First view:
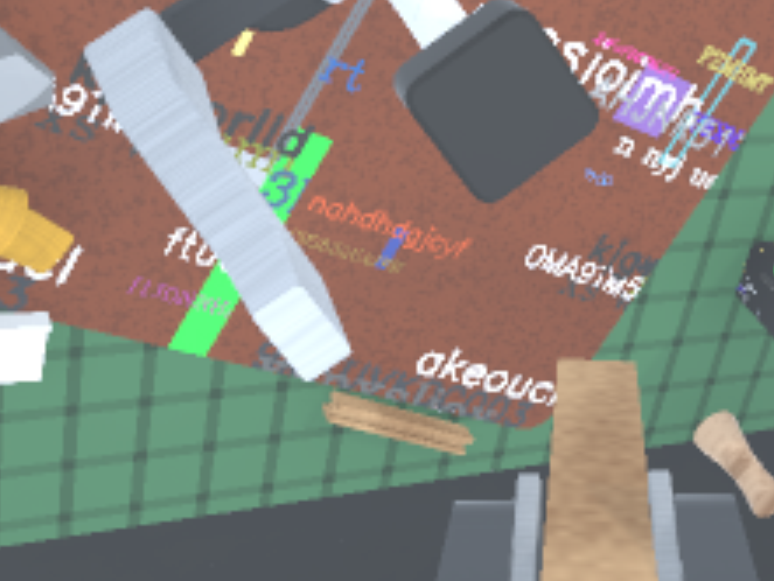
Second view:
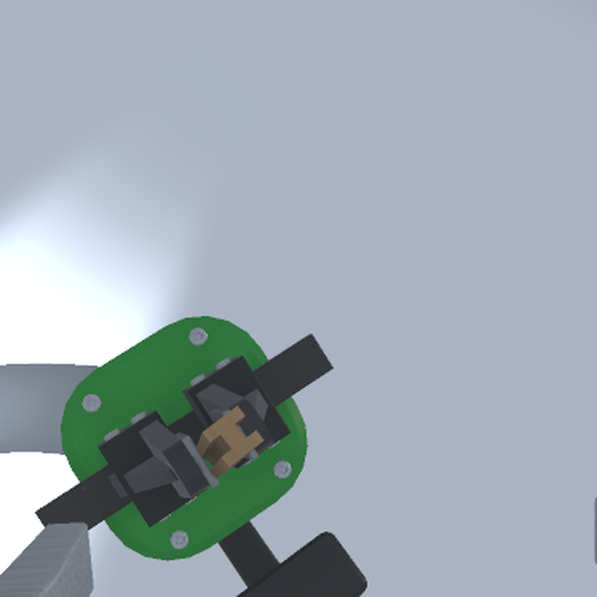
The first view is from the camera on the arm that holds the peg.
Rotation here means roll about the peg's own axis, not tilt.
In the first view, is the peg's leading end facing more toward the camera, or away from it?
away
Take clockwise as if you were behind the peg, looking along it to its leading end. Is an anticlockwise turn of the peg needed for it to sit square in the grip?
yes
